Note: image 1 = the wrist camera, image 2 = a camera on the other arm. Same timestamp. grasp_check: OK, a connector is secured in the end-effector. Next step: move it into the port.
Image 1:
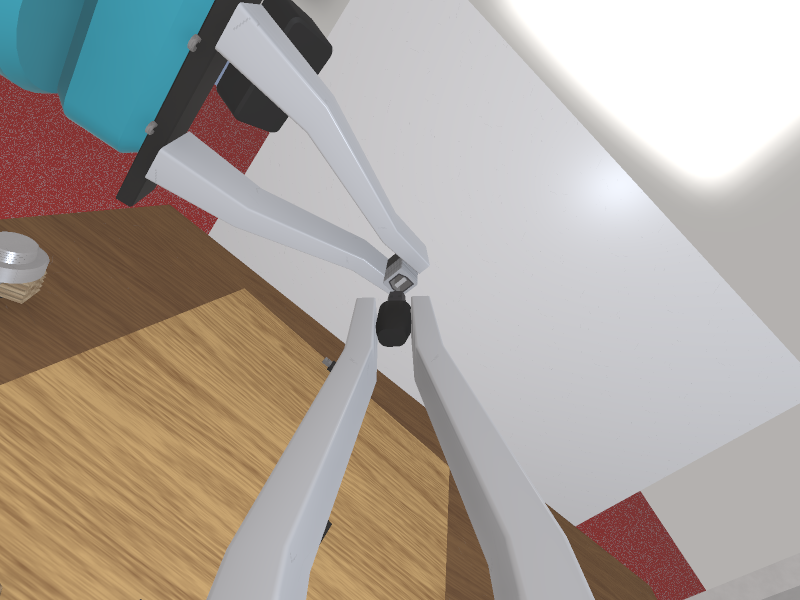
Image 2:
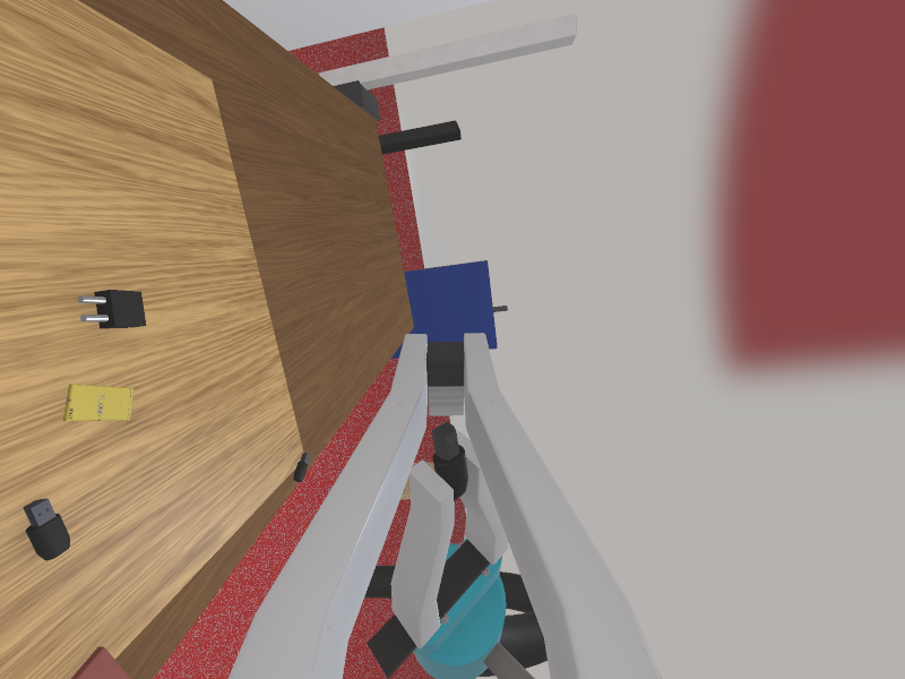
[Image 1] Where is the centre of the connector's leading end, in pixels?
[396, 298]
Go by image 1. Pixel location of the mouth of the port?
[400, 283]
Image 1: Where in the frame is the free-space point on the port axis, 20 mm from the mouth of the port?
[397, 307]
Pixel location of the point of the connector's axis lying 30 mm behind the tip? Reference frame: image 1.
[392, 333]
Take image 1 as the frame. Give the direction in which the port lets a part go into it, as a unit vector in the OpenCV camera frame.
[0.06, -0.57, 0.82]
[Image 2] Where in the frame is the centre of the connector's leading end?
[444, 429]
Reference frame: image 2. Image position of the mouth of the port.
[446, 404]
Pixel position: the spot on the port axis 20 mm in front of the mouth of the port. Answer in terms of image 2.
[447, 443]
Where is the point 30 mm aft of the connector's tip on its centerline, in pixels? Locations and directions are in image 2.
[453, 485]
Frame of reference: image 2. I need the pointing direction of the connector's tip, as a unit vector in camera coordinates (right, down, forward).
[-0.12, -0.90, -0.41]
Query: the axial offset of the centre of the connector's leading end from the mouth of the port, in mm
12 mm
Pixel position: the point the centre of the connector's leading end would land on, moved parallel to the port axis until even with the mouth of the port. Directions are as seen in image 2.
[444, 405]
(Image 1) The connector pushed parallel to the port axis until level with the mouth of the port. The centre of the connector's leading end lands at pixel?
[398, 284]
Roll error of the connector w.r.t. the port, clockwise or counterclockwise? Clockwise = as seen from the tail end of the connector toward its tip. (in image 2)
Clockwise
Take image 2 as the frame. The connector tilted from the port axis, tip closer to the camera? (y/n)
No
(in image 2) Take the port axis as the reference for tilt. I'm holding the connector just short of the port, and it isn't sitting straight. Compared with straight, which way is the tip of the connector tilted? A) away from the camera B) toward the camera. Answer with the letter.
A
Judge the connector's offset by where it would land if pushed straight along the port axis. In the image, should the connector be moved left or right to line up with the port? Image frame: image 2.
Right
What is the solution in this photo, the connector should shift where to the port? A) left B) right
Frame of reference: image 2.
B
